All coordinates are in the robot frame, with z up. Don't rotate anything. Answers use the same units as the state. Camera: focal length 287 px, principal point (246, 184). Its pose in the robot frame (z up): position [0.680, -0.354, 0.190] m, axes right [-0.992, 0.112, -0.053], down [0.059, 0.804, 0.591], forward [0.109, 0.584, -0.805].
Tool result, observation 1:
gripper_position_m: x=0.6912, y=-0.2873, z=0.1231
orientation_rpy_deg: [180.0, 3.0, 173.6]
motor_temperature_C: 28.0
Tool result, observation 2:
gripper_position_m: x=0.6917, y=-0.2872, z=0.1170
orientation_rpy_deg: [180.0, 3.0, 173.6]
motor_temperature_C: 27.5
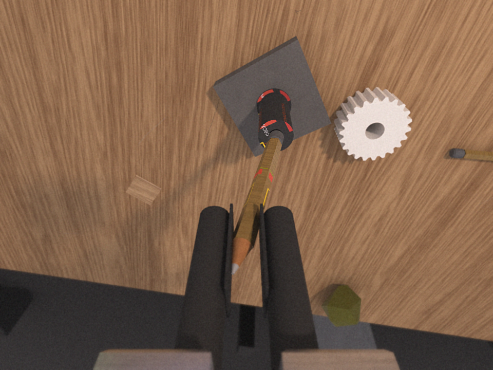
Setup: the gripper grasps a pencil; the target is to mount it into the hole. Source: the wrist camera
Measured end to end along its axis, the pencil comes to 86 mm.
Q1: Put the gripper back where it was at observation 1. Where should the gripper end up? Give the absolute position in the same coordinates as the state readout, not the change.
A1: x=0.6912, y=-0.2873, z=0.1231

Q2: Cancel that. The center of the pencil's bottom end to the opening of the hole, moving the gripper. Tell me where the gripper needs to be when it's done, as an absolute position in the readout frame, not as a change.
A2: x=0.6921, y=-0.2794, z=0.1015
